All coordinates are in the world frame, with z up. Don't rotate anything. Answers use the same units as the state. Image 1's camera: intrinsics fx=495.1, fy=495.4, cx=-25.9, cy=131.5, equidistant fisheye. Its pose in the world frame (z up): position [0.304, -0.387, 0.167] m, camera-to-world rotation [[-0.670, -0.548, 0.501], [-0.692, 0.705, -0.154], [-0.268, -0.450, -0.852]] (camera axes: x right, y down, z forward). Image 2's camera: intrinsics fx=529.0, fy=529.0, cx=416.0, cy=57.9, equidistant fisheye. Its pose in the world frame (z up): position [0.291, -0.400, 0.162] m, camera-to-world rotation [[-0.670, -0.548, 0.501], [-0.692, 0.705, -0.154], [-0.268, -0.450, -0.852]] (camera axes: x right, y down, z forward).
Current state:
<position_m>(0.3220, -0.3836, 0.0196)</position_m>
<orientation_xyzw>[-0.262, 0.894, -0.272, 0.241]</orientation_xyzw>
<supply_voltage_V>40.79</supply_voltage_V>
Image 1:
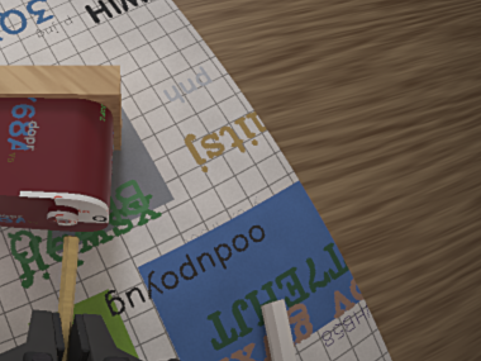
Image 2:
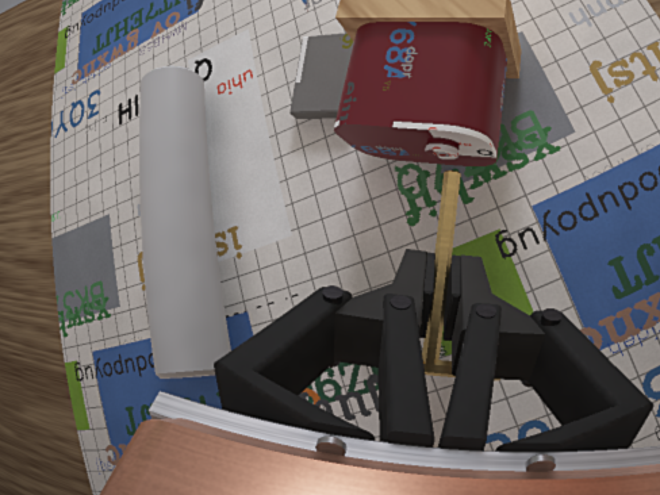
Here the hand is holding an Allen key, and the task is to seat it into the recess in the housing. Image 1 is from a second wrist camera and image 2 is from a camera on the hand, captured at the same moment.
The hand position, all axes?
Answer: (0.3220, -0.3836, 0.0196)
